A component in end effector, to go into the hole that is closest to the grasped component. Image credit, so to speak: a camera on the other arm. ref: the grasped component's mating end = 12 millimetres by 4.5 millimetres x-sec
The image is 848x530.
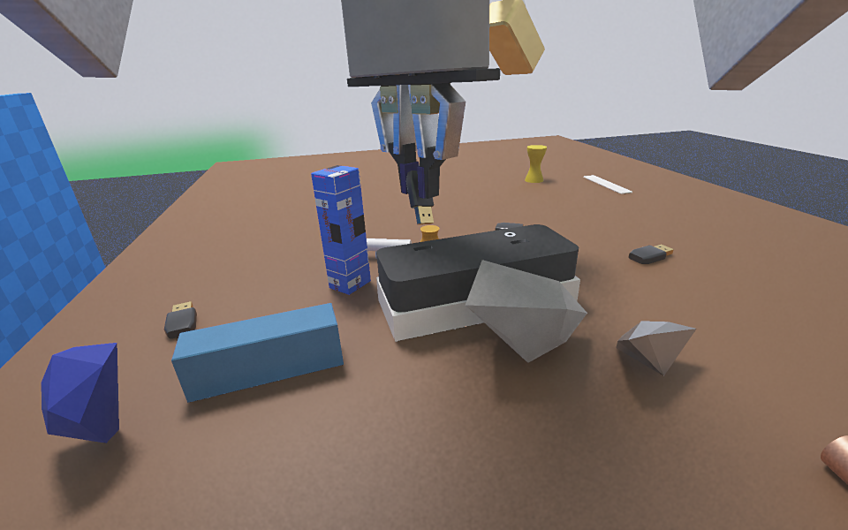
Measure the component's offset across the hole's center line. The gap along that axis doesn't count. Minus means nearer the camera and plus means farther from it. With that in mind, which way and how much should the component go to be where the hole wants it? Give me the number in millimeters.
-13 mm

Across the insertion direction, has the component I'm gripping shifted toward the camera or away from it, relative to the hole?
It has shifted away from the camera.

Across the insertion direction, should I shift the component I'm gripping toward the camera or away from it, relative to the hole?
I should shift it toward the camera.

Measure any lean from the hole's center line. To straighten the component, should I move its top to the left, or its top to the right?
Top to the right

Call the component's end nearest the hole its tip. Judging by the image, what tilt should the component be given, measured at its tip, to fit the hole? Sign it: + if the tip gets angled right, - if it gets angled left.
-7.9°

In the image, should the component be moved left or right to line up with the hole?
Left

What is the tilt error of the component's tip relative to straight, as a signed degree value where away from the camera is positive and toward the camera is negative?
-30.6°

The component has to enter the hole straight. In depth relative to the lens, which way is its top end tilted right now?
Away from the lens
